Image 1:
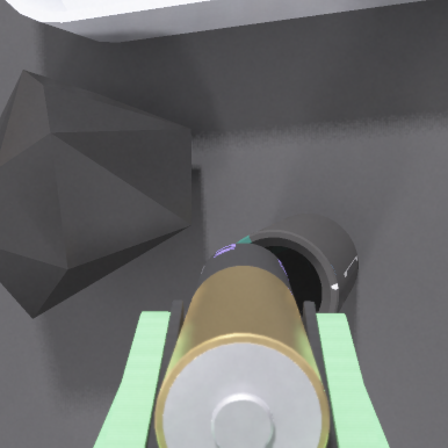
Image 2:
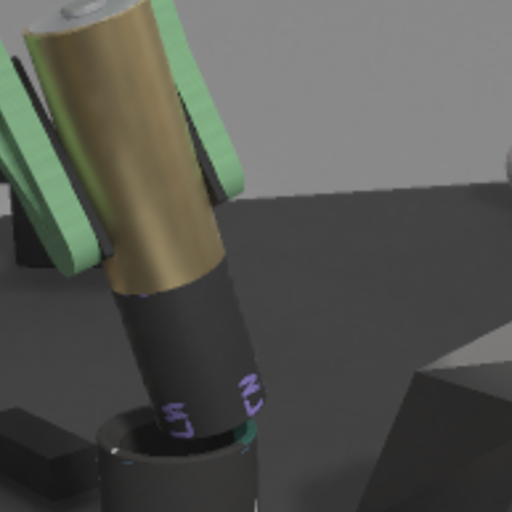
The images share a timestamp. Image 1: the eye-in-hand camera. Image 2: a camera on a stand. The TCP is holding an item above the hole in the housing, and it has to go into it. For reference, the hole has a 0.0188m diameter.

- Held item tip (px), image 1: [243, 287]
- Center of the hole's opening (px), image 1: [275, 292]
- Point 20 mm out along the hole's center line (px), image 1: [249, 316]
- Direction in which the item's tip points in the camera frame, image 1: [0.00, -0.03, 1.00]
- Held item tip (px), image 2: [212, 409]
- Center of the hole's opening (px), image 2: [176, 429]
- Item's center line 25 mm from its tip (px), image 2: [168, 271]
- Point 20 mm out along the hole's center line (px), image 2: [171, 309]
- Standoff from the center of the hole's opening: 2.4 mm
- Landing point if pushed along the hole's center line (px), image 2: [213, 423]
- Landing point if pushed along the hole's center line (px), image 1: [246, 285]
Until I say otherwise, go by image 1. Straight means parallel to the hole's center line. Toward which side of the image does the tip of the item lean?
Left
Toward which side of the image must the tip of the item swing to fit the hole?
Right
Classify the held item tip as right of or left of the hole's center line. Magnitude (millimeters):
6.0 mm left
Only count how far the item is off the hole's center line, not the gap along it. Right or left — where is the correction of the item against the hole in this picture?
Right
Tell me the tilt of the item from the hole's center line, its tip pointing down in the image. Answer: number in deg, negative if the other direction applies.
-0.6
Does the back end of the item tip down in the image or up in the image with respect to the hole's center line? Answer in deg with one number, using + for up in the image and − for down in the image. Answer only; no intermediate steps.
-0.6
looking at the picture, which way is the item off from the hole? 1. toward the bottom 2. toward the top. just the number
2
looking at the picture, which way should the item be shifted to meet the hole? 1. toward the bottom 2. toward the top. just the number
1
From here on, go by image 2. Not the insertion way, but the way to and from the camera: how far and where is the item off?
1.8 mm too far from the camera
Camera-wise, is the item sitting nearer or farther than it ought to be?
farther
